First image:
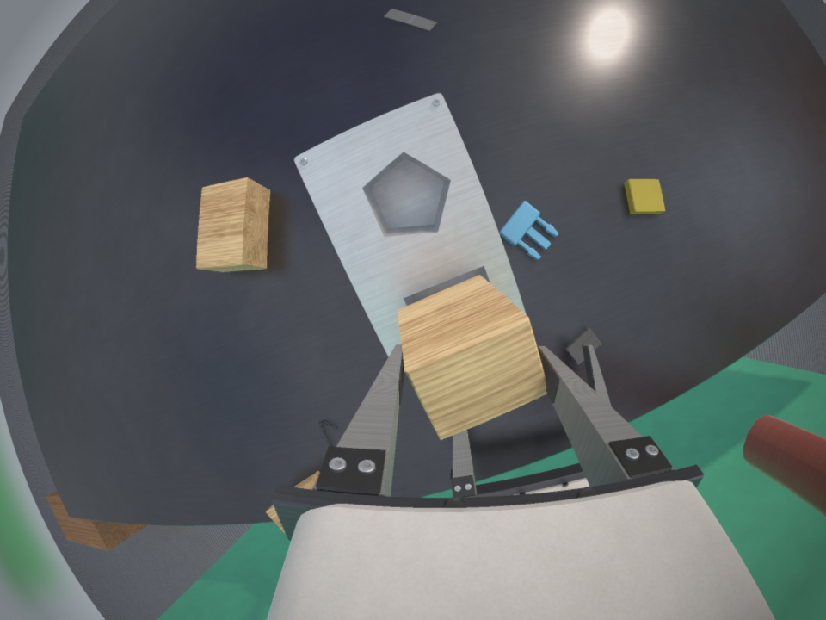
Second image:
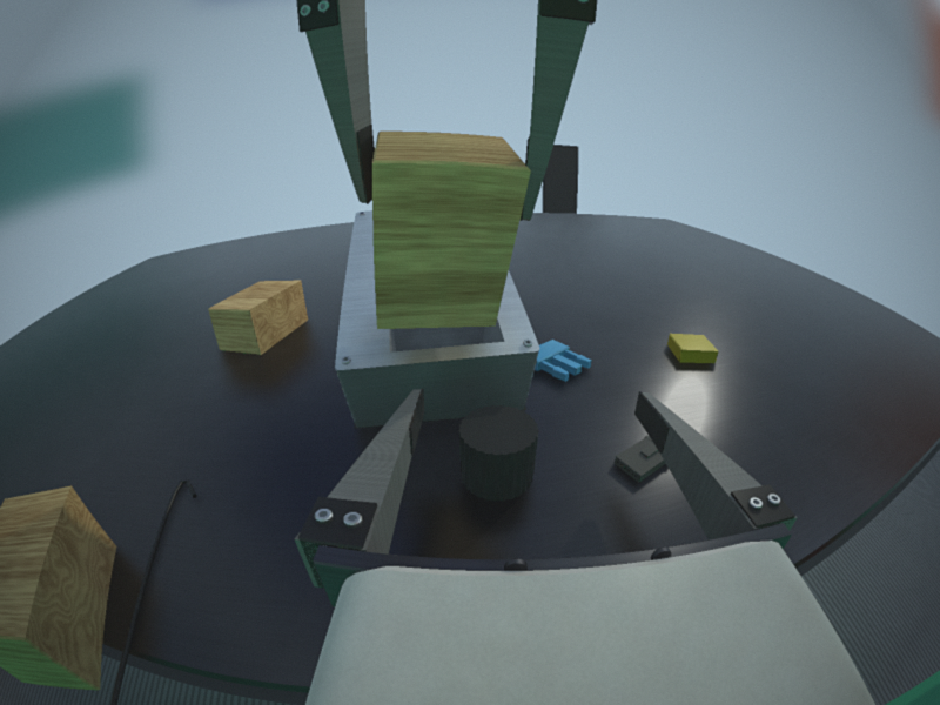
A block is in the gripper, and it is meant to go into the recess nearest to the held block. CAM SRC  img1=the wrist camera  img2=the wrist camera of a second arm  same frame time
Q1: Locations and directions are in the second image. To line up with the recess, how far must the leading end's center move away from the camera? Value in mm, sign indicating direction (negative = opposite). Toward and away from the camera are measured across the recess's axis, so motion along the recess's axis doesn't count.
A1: 0.8
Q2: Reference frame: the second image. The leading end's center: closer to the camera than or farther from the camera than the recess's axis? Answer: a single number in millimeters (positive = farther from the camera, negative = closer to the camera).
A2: -0.8
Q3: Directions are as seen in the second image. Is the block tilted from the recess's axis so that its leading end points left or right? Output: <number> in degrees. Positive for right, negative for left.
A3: -5
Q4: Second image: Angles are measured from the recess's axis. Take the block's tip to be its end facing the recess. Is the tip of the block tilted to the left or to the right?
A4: The tip is tilted to the left.
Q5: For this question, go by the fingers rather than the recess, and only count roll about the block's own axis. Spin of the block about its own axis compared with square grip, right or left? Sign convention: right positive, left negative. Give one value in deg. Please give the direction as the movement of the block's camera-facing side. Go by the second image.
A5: 24
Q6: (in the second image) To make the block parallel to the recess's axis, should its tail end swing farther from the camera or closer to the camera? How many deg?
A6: 0°
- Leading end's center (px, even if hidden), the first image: [450, 320]
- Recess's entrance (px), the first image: [455, 310]
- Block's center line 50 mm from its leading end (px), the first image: [467, 354]
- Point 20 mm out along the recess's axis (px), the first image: [458, 321]
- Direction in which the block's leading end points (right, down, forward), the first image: [-0.08, -0.32, 0.94]
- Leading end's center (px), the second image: [433, 300]
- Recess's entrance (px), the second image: [443, 317]
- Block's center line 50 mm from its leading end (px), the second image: [440, 211]
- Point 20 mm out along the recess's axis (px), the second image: [442, 287]
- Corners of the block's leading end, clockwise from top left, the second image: [380, 277], [478, 276], [492, 326], [379, 329]
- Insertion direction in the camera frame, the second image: [-0.04, 0.68, 0.73]
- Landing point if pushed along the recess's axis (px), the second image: [433, 318]
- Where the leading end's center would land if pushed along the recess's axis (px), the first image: [448, 313]
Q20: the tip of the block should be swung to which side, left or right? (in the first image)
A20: right
